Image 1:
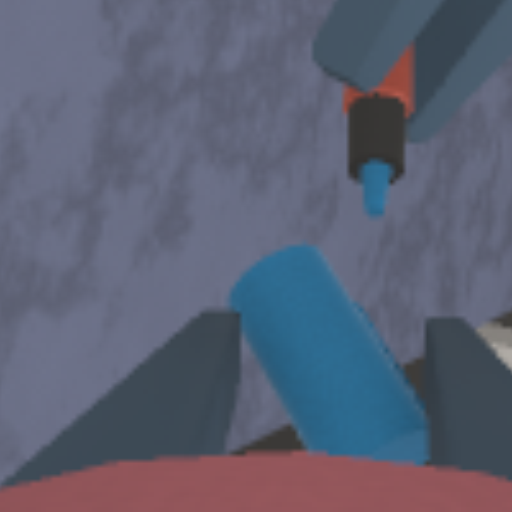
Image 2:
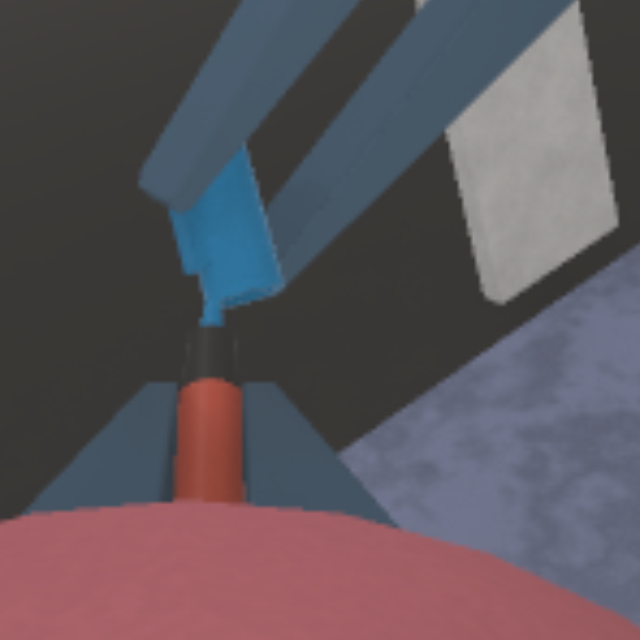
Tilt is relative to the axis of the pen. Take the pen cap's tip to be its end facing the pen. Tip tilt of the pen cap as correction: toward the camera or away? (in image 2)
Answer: As correction, the tip should be tilted 28° toward the camera.

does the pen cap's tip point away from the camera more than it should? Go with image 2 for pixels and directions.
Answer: yes

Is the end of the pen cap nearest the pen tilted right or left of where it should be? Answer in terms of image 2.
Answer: right

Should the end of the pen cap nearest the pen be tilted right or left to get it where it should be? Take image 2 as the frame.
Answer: left

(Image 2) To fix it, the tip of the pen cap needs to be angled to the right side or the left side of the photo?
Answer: It needs to be angled to the left side.

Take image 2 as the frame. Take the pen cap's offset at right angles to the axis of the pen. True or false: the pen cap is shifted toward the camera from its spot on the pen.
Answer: False

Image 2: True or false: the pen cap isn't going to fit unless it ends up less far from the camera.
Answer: True

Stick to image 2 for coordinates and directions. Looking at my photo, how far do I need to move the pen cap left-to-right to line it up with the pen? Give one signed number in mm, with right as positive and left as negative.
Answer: -5.4 mm
